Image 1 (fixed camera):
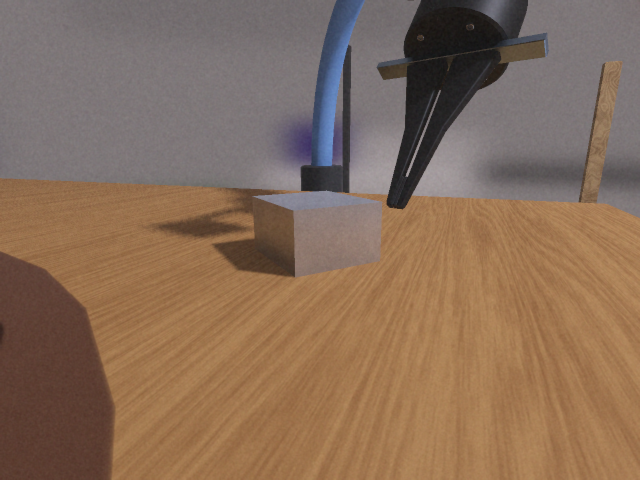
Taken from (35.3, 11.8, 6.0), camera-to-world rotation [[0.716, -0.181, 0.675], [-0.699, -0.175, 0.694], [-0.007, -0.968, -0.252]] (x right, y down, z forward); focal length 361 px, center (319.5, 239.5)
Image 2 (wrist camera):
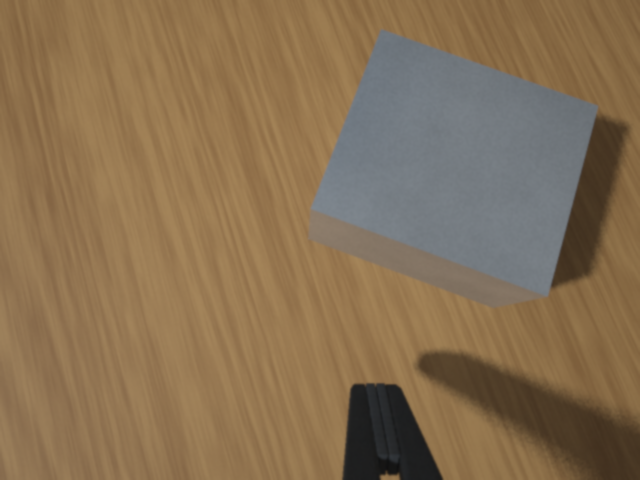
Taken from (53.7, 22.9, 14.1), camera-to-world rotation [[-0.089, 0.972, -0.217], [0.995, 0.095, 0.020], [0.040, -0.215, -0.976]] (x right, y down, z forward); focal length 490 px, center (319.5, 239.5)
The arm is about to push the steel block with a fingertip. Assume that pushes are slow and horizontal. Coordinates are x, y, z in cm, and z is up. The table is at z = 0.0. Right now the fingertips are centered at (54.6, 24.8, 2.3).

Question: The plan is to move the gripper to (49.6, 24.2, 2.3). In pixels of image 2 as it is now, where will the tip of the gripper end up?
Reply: (366, 185)

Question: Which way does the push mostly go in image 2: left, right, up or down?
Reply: up

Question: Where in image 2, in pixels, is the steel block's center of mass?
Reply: (440, 178)

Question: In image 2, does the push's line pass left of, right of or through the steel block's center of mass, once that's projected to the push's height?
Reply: Left of it

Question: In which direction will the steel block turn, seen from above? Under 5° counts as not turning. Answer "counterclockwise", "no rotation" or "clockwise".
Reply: clockwise

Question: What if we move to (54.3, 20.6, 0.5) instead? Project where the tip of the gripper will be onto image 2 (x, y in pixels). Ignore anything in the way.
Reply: (209, 362)

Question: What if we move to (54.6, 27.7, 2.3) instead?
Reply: (498, 402)

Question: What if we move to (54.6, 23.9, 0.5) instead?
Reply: (331, 382)
